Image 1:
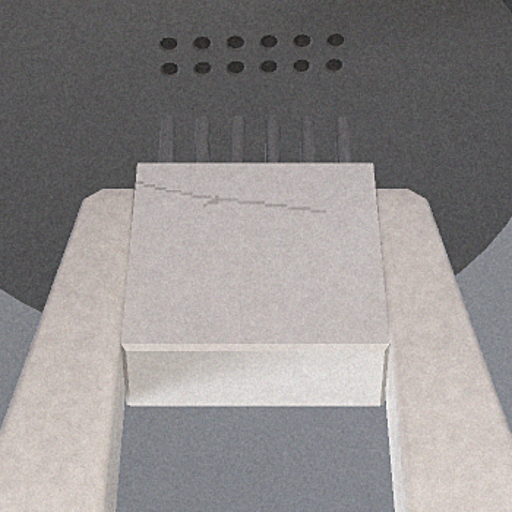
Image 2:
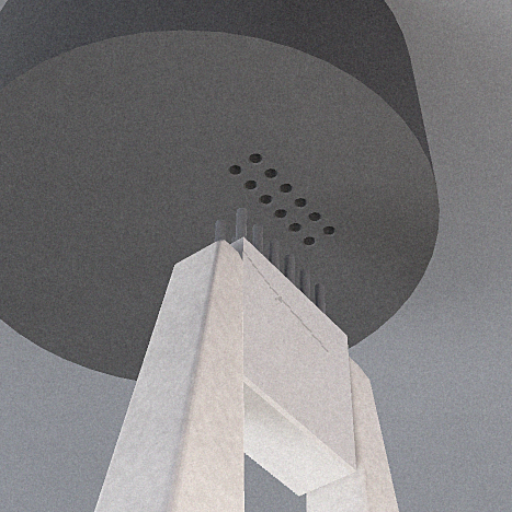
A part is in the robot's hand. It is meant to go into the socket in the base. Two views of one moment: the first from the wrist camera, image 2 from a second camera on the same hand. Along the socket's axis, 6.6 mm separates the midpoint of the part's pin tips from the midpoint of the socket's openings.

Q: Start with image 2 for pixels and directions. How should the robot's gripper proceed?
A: Shift the part 1.4 mm right and 0.9 mm closer to the camera. Then push it straight in.
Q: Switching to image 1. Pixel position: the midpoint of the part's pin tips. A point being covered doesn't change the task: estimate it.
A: (255, 132)
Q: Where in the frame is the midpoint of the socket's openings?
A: (252, 55)
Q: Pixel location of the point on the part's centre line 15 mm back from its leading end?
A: (255, 295)
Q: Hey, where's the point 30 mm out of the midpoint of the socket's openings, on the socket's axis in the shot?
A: (270, 388)
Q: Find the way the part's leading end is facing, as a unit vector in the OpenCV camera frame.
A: [0.00, -0.60, 0.80]
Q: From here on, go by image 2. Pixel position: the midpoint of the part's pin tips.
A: (271, 255)
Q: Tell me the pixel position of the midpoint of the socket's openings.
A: (283, 202)
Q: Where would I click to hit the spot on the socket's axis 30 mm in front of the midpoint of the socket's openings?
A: (293, 457)
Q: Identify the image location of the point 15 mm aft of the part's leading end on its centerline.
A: (270, 377)
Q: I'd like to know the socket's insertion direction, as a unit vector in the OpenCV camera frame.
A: [-0.02, -0.63, 0.78]
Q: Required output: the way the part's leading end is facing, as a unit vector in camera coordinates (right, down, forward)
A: [0.00, -0.60, 0.80]
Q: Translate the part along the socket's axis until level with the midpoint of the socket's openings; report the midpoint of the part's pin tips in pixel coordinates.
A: (270, 209)
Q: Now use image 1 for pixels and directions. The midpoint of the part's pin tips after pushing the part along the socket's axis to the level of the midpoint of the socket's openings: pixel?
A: (252, 71)
